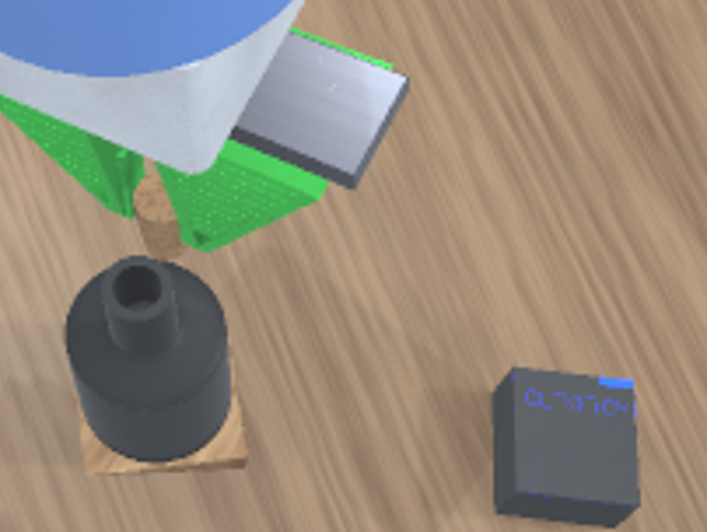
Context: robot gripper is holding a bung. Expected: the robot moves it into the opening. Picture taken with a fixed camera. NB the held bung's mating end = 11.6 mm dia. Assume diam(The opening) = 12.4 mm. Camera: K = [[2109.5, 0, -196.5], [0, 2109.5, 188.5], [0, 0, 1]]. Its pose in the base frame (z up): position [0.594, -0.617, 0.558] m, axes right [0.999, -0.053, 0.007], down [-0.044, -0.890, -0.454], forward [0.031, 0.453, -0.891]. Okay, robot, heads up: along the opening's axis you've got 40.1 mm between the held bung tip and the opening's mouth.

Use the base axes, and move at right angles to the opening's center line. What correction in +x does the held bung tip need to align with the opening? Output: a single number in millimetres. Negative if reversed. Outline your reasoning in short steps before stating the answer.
Move right ≈ -8.7 mm, along [0.98, 0.01, 0.22]
Move away from the camera ≈ 7.0 mm, along [-0.01, 1.00, 0.00]
x: -8.7 × 0.98 + 7.0 × -0.01 = -8.6 mm
Answer: -8.6
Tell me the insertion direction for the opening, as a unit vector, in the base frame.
[0.22, 0.00, -0.98]
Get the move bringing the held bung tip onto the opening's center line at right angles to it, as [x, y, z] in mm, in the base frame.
[-8.6, 6.9, -1.9]
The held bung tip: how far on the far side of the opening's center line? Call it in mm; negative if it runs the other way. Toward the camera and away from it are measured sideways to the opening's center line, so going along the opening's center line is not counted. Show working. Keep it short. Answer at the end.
Tip at [167, 241], opening at [137, 287]
Gap along the axis ≈ 40.1 mm
Pushed straight in, it lands at [176, 308]
Its miss has a component of 26.0 px toward the camera
Scale that way ≈ 3.7 px/mm
Offset = 26.0 / 3.7 = 7.0 mm
Answer: -7.0
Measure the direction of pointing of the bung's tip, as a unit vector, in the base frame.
[0.22, -0.01, -0.98]
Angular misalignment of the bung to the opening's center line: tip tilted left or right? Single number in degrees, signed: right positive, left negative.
0
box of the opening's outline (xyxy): [112, 265, 162, 310]
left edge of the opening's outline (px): [112, 291]
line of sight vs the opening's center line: 23°
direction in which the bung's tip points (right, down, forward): [0.21, 0.44, 0.87]
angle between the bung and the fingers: 0°
